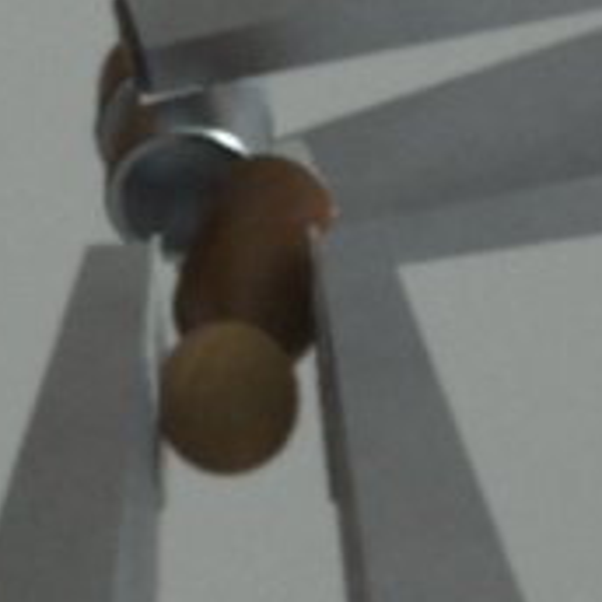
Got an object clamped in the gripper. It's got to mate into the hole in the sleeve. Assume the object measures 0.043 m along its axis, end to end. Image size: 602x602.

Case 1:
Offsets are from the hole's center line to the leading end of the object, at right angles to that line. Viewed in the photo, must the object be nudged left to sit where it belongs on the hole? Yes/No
Yes

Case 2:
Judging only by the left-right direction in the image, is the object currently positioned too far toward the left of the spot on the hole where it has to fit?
No

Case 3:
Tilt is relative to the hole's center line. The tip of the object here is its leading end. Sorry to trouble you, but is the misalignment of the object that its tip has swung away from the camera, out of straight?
Yes

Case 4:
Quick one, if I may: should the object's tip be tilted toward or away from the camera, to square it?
Toward

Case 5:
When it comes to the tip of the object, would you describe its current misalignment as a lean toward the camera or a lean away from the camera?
Away

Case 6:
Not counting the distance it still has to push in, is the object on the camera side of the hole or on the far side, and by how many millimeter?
On the camera side, 1.3 mm.

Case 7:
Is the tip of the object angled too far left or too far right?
Too far right

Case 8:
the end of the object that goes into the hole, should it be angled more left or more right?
left

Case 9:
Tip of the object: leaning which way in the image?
Right
